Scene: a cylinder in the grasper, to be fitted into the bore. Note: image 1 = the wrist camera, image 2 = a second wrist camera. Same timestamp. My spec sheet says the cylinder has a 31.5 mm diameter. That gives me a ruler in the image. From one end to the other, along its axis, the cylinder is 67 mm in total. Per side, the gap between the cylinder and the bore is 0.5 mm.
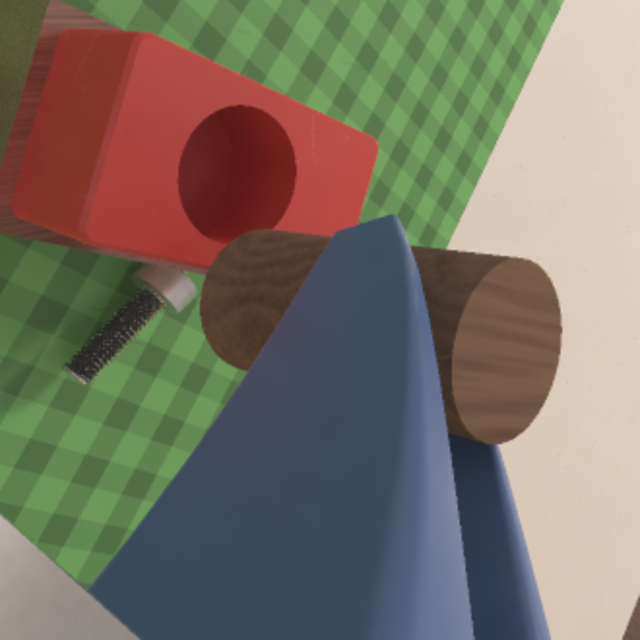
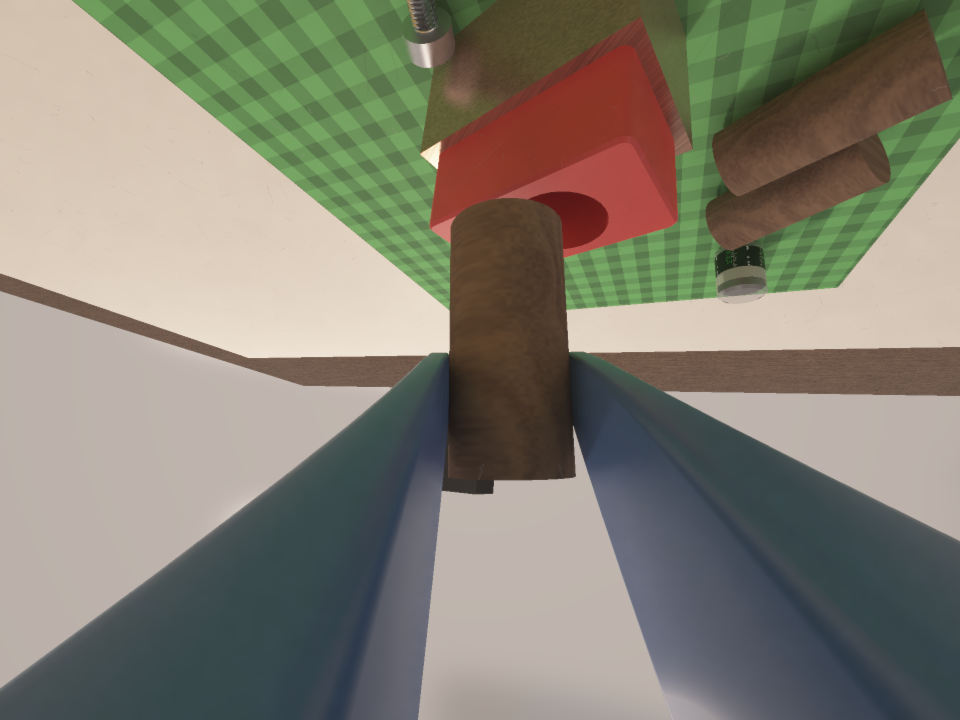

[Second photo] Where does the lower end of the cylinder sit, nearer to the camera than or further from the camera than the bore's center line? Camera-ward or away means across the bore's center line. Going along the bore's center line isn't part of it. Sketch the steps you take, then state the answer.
The second photo: tip at [505, 231], bore at [558, 223]
The first photo: tip at [263, 300], bore at [241, 176]
Let g be the gap along the axis, d the offset away from the second photo's camera, and s the offset to the right in the second photo
s ≈ -16.1 mm
In the second photo it looks 1.9 mm out along the axis: 0.82 g + 0.57 d + 0.04 s = 1.9
In the first photo it looks 25.6 mm across the axis (down is positive): -0.78 d - 0.63 s = 25.6
Solving: g = 16.9 mm, d = -19.8 mm
Final answer: nearer
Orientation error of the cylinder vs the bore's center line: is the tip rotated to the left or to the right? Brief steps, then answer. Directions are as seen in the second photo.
Tip at [505, 231]
50 mm back along its center line: [509, 406]
If it were straight, that would be at [491, 404]
The difference has a component of 17.8 px to the right
At about 3.91 px/mm, that's 17.8 / 3.91 = 4.6 mm
Its tail end leans asin(4.6 / 50) = 5° that way, so its tip points to the left
Final answer: left
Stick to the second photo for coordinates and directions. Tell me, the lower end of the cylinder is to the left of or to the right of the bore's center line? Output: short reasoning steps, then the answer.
Tip at [505, 231], bore at [558, 223]
Gap along the axis ≈ 16.6 mm
Pushed straight in, it lands at [509, 182]
Its miss has a component of 51.0 px to the left
Scale that way ≈ 3.17 px/mm
Offset = 51.0 / 3.17 = 16.1 mm
Final answer: left
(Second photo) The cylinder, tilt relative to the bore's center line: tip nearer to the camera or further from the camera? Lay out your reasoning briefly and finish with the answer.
Tip at [505, 231]
50 mm back along its center line: [509, 406]
If it were straight, that would be at [491, 404]
The difference has a component of 2.1 px further from the camera
At about 0.69 px/mm, that's 2.1 / 0.69 = 3.0 mm
Its tail end leans asin(3.0 / 50) = 3° that way, so its tip points nearer to the camera
Final answer: nearer
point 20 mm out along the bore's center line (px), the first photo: [297, 189]
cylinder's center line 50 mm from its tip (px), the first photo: [433, 335]
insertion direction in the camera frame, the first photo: [-0.78, -0.21, 0.59]
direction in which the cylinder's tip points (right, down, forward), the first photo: [-0.78, -0.10, 0.62]
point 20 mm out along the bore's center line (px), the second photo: [556, 277]
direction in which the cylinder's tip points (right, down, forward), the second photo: [-0.01, -0.98, 0.22]
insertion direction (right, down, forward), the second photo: [0.09, -0.96, 0.27]
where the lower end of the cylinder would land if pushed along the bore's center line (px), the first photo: [218, 283]
